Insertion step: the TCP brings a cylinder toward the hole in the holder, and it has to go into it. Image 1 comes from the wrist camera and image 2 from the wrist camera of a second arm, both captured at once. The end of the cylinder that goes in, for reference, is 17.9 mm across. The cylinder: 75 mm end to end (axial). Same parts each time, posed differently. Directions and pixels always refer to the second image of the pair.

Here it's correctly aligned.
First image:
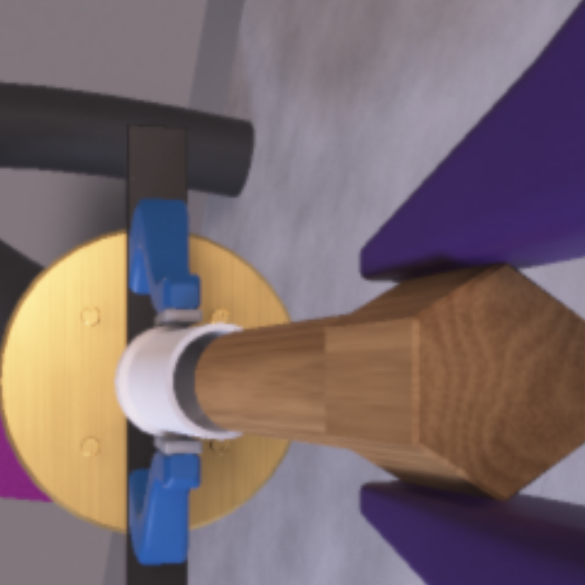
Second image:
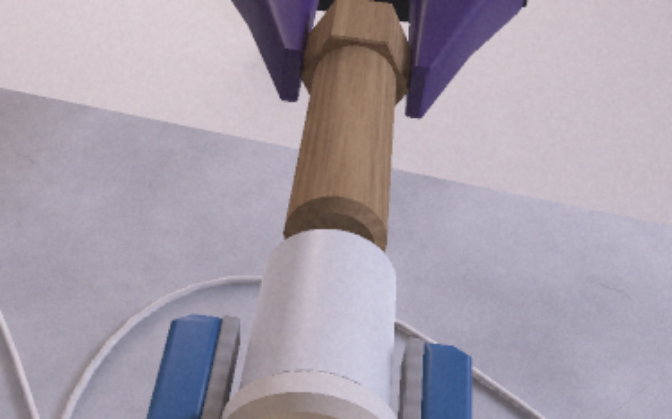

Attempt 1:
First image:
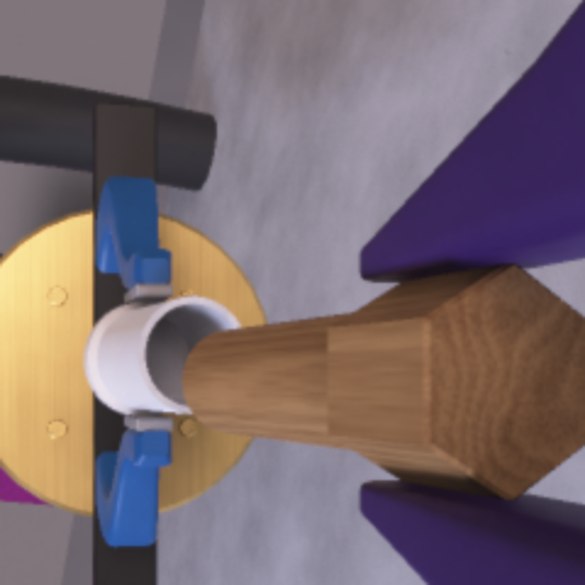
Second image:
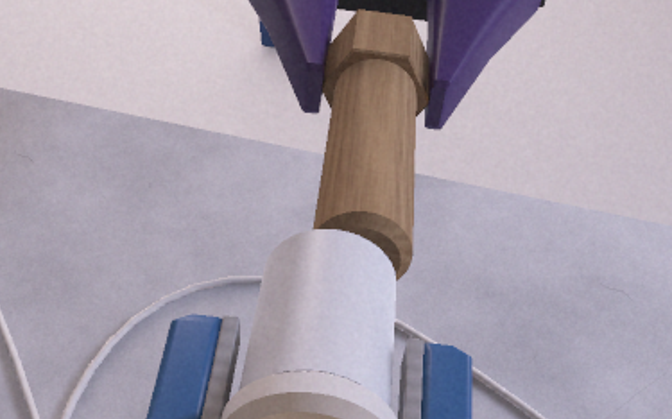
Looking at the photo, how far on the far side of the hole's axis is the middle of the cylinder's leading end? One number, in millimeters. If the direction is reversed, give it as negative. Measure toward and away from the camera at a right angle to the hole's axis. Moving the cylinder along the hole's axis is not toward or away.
2.6
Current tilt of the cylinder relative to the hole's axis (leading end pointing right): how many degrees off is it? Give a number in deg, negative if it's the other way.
0
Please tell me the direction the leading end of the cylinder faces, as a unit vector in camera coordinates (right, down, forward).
[-0.05, 0.64, -0.76]
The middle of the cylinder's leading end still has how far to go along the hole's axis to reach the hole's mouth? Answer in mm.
9.3 mm

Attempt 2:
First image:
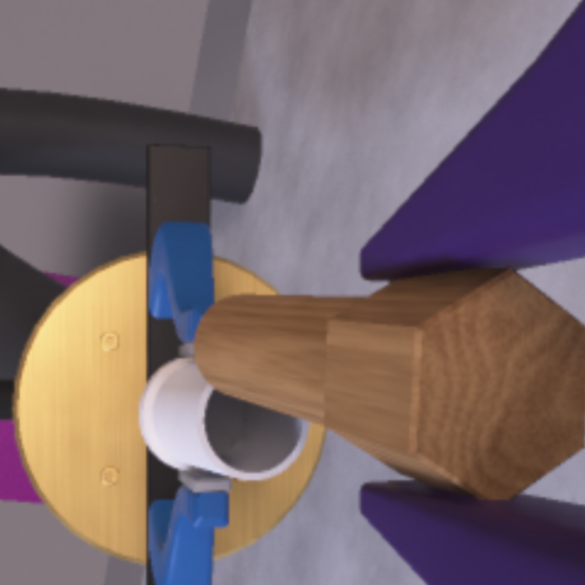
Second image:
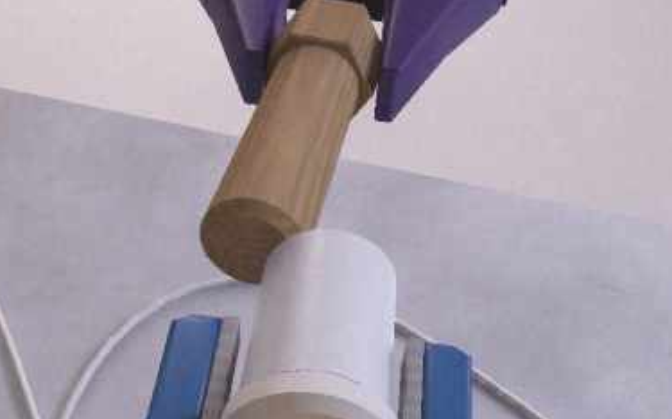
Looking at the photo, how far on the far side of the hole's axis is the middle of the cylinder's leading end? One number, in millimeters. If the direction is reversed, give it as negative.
-2.6
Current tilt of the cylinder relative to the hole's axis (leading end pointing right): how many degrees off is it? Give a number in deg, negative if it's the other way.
-6
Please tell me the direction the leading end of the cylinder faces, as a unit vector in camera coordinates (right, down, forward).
[-0.15, 0.63, -0.77]
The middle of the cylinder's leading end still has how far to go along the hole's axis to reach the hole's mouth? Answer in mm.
1.1 mm

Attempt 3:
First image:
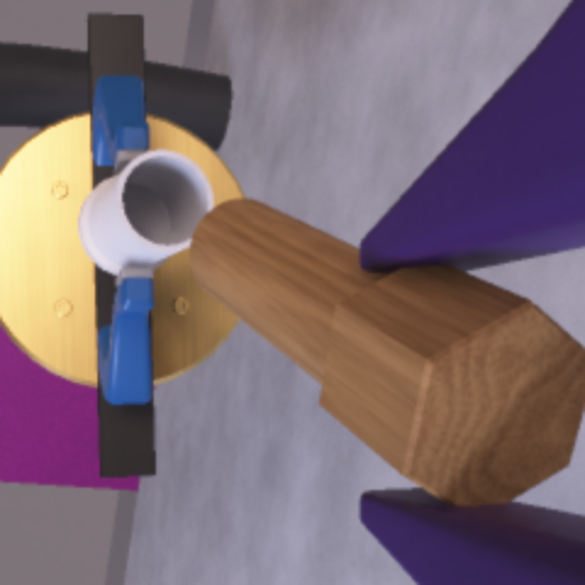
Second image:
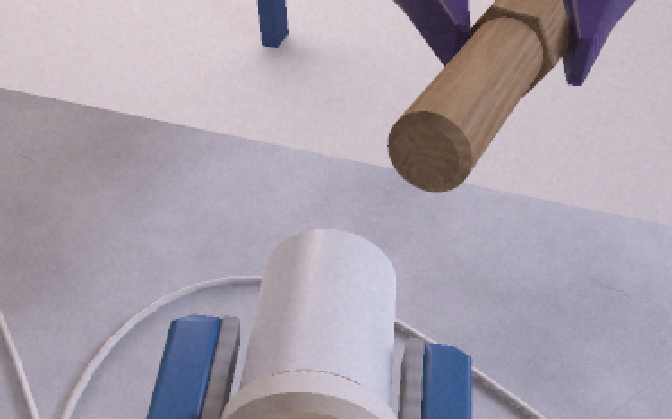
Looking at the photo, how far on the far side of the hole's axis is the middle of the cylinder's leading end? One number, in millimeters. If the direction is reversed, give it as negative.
1.6
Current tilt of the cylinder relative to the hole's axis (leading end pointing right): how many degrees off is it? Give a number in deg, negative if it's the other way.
-21
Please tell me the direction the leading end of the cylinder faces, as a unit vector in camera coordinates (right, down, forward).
[-0.40, 0.53, -0.75]
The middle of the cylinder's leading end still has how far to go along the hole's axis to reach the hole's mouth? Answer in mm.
40.2 mm
